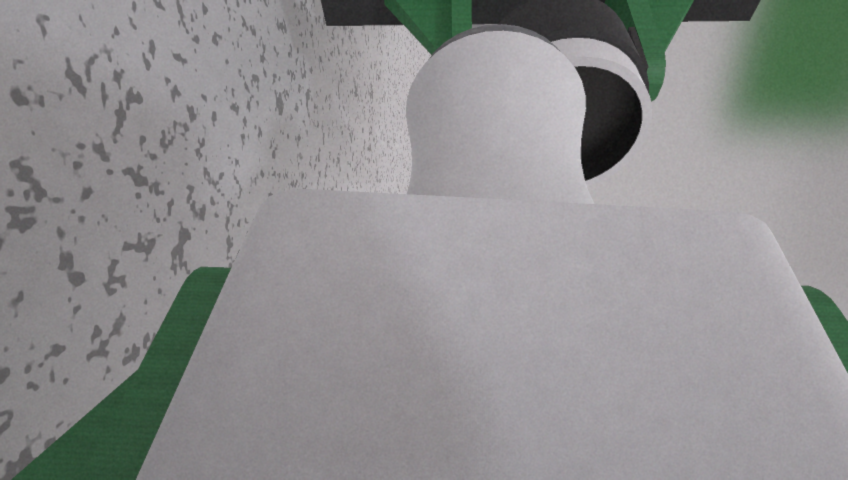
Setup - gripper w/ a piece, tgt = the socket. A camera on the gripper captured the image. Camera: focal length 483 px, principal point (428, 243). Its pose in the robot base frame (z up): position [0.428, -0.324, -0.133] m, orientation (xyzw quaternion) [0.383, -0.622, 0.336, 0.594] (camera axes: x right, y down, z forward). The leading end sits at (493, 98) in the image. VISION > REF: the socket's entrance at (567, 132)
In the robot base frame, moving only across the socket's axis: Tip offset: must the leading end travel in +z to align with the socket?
yes

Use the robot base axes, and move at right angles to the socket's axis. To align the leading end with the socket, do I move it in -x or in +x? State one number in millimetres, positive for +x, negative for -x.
-10

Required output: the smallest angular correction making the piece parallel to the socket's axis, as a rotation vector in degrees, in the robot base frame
[2, 1, 0]

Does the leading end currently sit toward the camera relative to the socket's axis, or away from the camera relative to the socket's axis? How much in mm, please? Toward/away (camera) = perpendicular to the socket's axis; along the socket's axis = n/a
15 mm toward

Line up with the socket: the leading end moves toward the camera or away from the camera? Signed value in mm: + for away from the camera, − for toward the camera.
+15

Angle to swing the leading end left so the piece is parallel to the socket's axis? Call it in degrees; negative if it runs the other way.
+2.1
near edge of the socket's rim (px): (559, 68)
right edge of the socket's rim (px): (642, 116)
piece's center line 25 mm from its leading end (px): (494, 185)
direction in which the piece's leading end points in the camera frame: [0.08, -0.74, 0.66]

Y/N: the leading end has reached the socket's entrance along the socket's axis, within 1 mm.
no
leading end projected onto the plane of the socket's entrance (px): (492, 86)
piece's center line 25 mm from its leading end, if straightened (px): (500, 185)
